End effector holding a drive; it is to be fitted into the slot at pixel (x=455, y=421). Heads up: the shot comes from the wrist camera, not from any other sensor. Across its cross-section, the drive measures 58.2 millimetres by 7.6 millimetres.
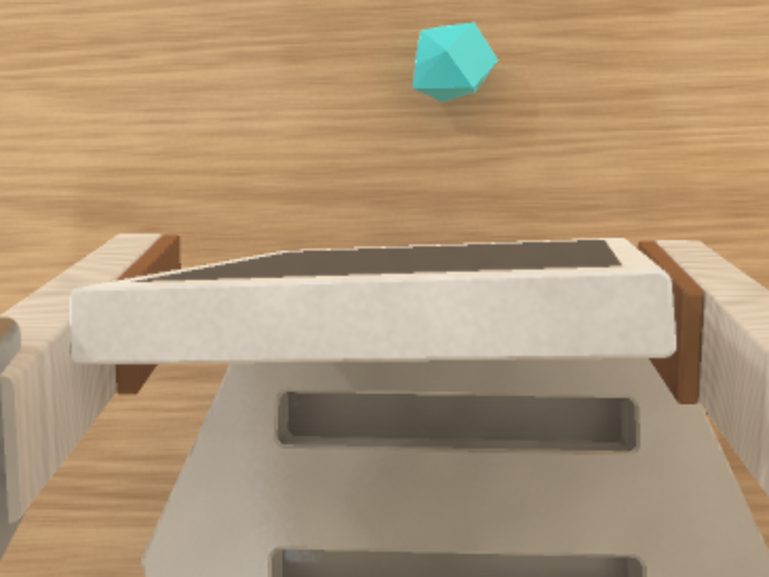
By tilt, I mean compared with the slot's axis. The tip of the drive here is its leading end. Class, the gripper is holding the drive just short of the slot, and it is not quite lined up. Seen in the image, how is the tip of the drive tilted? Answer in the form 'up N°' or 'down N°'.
up 7.8°

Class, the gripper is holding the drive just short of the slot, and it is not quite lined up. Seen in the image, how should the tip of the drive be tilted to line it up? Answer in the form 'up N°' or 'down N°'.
down 7.8°

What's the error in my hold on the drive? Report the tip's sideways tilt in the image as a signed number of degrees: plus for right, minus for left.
9.7°

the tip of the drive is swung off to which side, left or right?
right

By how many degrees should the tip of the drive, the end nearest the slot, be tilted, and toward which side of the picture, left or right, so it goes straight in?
9.7° to the left

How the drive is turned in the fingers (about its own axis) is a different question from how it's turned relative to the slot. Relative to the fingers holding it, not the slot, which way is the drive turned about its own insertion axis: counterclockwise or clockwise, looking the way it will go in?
Counterclockwise

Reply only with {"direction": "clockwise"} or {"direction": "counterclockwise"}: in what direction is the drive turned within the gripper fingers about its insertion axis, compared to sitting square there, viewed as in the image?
{"direction": "counterclockwise"}

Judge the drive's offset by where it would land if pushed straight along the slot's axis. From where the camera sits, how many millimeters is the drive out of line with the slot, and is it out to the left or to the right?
1.2 mm, to the left

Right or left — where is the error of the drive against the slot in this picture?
Left

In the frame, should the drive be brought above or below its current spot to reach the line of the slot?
Below

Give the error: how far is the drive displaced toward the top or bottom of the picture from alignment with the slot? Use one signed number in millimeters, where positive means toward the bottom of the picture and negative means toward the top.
-24.7 mm

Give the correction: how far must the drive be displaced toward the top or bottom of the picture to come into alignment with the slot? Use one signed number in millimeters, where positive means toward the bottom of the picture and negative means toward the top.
+24.7 mm

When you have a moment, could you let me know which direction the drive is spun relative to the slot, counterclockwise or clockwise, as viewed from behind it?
Counterclockwise

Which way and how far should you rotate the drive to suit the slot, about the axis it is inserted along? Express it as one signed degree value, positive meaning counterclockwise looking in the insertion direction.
-2.7°
